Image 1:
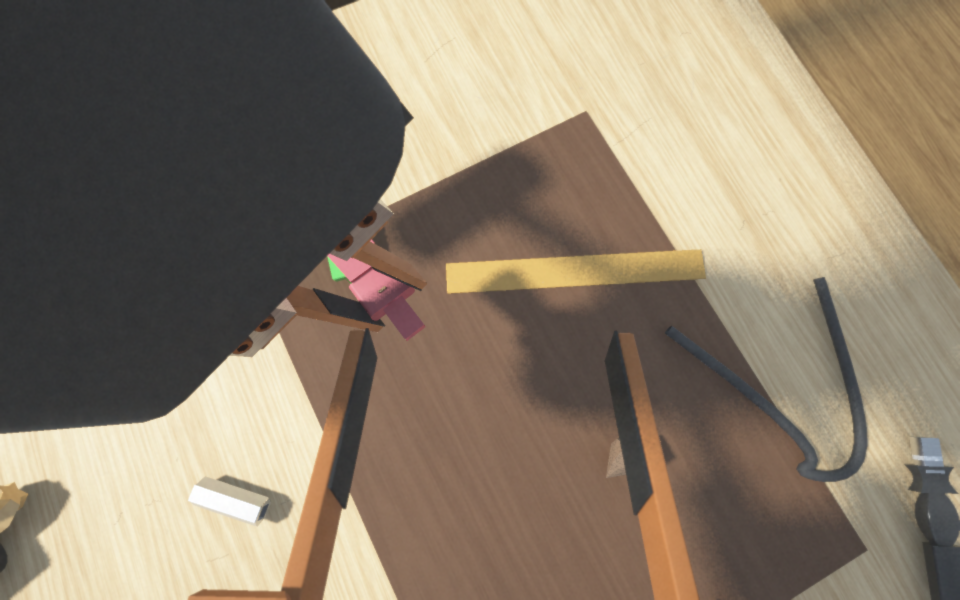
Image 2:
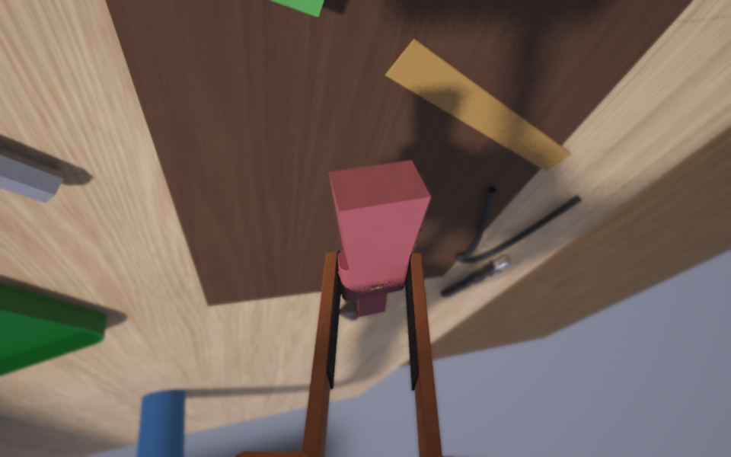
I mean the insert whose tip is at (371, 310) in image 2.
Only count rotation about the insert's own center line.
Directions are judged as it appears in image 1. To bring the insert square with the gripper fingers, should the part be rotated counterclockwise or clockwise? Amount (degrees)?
15.0° counterclockwise

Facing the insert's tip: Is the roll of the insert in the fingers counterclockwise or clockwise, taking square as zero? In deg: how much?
15.0° clockwise

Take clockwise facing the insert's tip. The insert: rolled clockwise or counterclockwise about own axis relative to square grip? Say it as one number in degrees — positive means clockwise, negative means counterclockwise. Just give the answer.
+15.0
